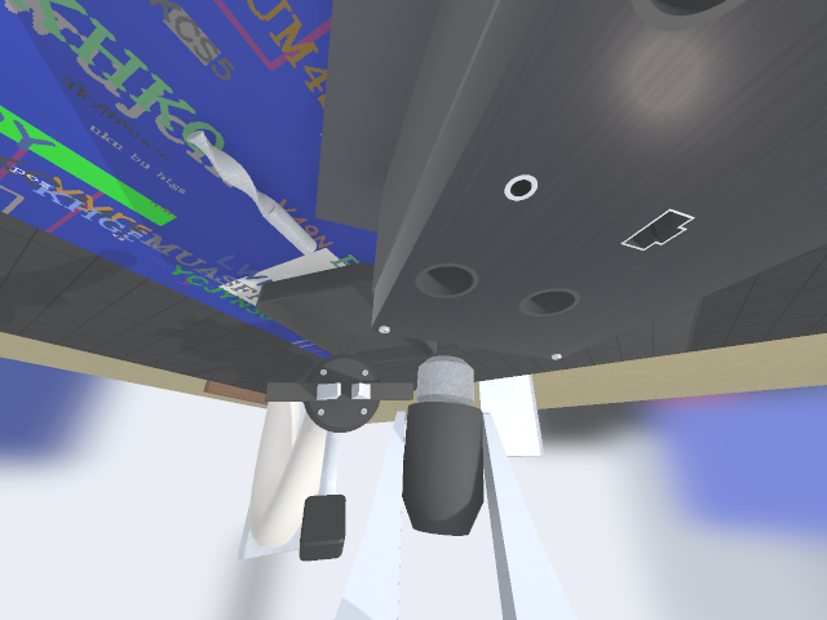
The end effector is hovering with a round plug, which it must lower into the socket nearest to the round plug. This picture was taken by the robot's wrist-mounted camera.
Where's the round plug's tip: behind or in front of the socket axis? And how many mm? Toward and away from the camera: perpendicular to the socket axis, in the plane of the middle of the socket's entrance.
5.7 mm behind

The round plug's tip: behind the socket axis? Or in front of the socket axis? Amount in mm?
5.7 mm behind

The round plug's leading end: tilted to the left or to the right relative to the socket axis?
Right

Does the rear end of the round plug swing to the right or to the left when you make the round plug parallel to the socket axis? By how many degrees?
3 degrees right
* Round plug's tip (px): (446, 362)
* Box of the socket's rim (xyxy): [420, 266, 473, 295]
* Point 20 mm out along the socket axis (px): (448, 339)
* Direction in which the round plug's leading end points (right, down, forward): [0.08, -0.88, 0.47]

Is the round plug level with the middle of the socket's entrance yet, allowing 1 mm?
No
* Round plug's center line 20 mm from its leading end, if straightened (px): (447, 433)
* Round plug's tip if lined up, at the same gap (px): (449, 355)
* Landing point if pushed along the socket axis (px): (444, 291)
